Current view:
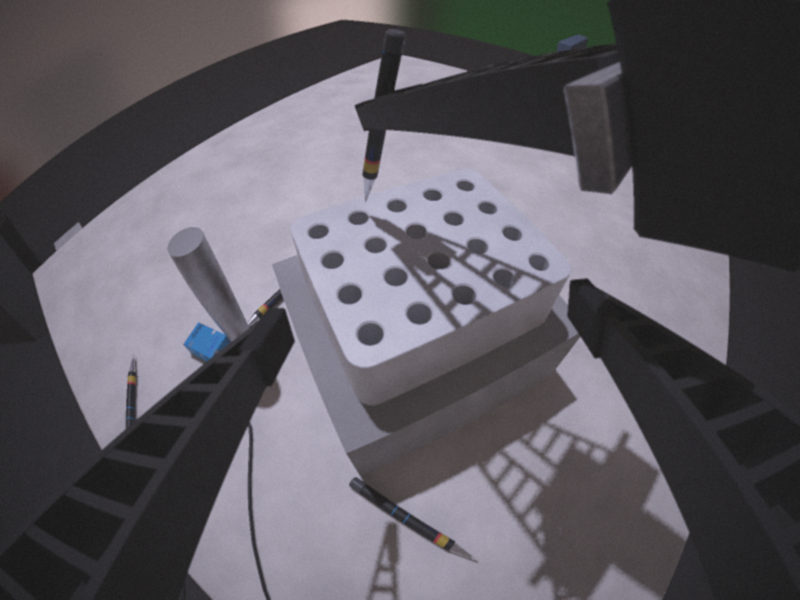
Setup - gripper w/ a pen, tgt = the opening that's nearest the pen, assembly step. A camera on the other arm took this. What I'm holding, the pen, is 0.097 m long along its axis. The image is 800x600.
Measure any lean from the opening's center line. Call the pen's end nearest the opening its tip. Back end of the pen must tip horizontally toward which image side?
Left
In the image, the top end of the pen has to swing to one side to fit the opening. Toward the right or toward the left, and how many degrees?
Toward the left, 10°
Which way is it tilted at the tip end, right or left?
left
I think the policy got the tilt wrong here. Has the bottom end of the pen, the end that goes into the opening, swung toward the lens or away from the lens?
away
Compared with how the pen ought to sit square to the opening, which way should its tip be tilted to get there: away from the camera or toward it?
Toward it
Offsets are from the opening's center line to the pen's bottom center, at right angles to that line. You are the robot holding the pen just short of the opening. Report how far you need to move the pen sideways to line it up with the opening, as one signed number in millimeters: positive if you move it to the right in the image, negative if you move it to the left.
-4.6 mm
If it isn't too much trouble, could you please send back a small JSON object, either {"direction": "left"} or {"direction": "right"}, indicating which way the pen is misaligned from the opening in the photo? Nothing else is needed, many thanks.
{"direction": "right"}
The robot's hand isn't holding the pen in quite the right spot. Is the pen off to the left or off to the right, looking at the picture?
It's off to the right.
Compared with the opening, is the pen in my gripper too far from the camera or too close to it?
It's too far from the camera.
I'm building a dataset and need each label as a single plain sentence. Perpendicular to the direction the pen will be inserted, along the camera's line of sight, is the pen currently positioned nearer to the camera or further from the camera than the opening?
It is positioned further from the camera.
